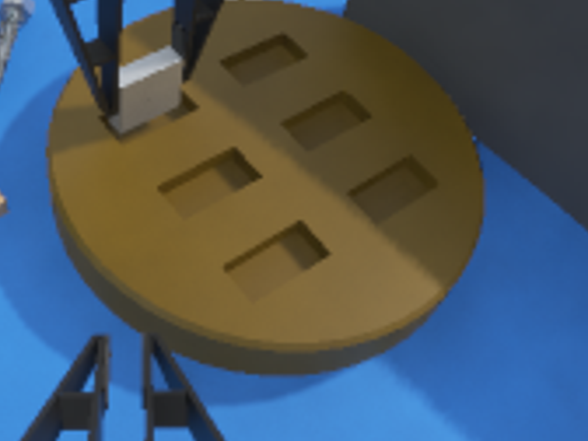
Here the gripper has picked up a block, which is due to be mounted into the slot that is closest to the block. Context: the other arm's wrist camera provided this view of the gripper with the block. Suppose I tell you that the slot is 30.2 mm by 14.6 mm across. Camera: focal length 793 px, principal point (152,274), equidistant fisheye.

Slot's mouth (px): (149,112)
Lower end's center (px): (143,112)
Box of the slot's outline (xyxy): [97, 81, 199, 146]
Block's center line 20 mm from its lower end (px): (145,69)
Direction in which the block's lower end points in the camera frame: [-0.04, 0.50, 0.87]
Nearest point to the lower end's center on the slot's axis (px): (149,110)
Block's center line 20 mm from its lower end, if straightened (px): (145,69)
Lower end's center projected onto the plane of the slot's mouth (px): (143,114)
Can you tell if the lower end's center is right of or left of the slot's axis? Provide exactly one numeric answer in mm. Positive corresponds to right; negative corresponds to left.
-1.7
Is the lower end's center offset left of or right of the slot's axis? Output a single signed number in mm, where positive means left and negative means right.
+1.7
